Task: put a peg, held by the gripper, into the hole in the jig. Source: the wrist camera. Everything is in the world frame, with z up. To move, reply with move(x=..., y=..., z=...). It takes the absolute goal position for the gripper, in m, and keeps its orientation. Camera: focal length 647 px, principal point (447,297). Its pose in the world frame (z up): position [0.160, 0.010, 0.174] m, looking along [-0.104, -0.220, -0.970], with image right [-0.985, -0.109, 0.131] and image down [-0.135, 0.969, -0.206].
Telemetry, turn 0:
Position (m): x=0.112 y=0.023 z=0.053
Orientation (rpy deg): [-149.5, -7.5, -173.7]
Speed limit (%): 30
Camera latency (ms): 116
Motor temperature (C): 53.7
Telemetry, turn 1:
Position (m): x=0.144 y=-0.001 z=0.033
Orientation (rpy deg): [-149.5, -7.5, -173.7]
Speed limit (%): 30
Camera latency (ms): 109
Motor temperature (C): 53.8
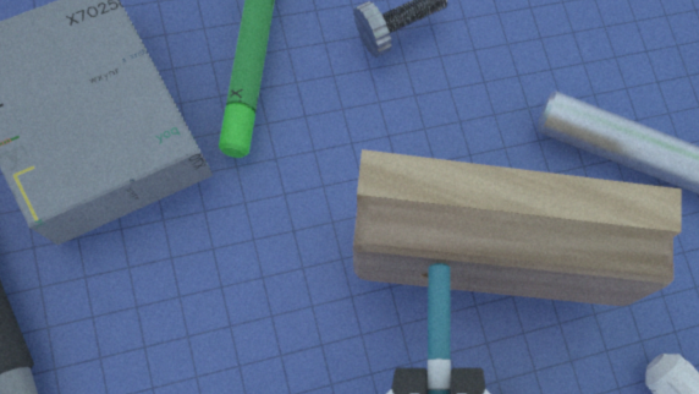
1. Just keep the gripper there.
move(x=0.144, y=-0.001, z=0.033)
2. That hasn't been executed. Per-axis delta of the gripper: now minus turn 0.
x=0.032 y=-0.024 z=-0.020
